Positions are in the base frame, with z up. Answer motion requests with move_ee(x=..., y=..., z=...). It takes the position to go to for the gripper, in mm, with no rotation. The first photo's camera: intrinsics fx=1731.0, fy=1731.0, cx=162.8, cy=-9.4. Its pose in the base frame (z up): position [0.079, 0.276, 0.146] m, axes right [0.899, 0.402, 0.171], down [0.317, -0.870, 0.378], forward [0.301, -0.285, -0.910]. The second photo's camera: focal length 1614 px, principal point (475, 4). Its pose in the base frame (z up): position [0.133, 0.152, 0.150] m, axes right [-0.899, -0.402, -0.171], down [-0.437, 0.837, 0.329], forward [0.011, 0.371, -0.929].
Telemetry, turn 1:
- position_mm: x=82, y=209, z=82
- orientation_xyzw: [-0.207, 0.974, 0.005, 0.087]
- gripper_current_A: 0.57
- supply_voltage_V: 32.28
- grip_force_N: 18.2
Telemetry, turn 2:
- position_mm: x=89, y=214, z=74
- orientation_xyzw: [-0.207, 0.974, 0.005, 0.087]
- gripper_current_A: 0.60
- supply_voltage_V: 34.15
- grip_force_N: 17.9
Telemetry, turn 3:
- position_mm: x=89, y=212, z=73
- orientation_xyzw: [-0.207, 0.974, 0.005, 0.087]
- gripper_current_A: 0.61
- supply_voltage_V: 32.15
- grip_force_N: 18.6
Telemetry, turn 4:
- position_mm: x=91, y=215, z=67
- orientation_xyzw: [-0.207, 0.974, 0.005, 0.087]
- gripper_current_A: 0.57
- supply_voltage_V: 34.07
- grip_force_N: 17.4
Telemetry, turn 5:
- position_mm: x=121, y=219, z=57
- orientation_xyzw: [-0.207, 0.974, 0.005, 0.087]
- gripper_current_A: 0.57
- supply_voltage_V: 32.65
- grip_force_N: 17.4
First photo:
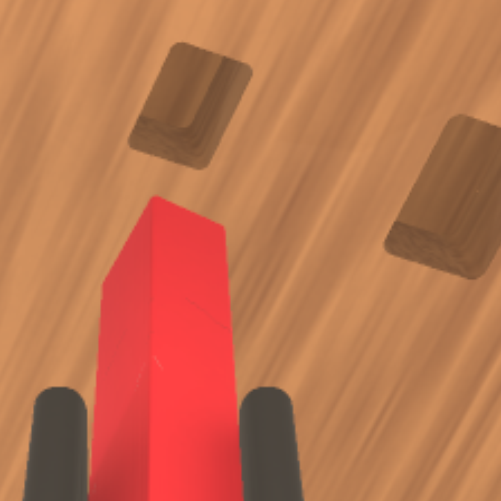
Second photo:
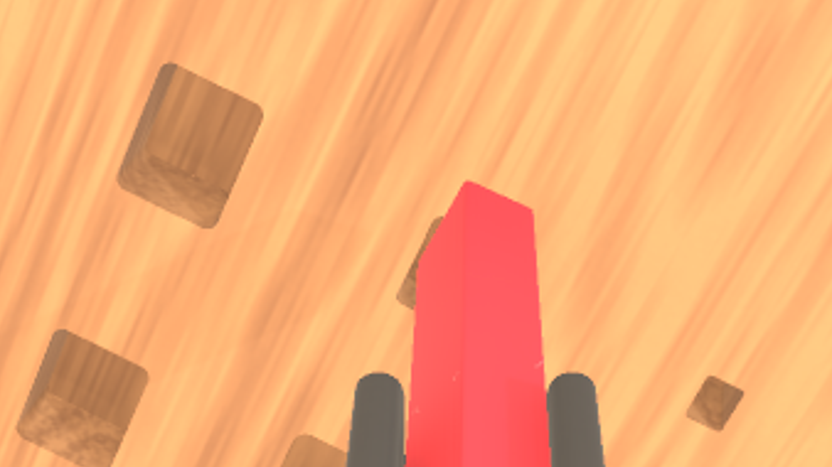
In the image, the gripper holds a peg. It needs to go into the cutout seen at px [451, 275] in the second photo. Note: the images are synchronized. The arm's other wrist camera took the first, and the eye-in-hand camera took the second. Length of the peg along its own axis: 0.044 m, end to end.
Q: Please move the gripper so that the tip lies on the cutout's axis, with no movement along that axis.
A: move_ee(x=121, y=228, z=57)

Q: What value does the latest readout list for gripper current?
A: 0.57 A

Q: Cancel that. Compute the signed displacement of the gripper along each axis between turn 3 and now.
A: x=32, y=7, z=-16
